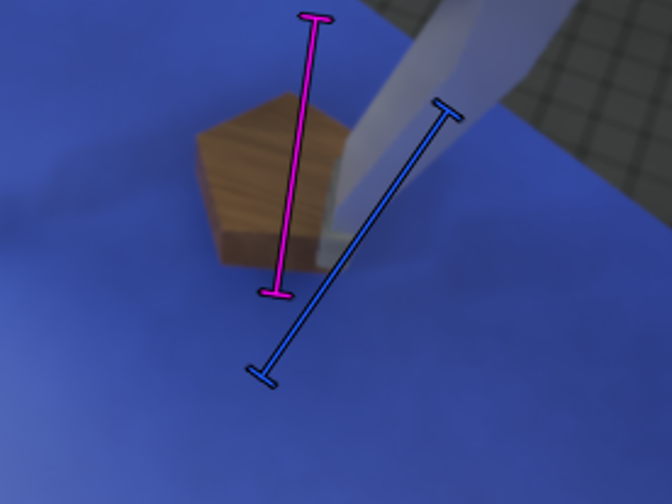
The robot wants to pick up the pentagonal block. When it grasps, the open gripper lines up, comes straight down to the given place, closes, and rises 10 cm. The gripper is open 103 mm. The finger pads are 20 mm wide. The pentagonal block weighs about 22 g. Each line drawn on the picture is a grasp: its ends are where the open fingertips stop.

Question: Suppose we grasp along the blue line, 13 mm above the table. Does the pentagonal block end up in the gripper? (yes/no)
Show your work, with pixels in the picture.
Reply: Open fingertips: [261, 376] and [448, 110]
Way in: clear.
The fingers overlap it by 8 mm from their tips.
Width at the pads: 35 mm
Once gripped, the pads press on it about 20° from head-on.
Weight: about 22 g
Center of mass: [283, 186], 21 mm horizontally from the middle of where it's gripped
The pads can hold that.
Answer: yes
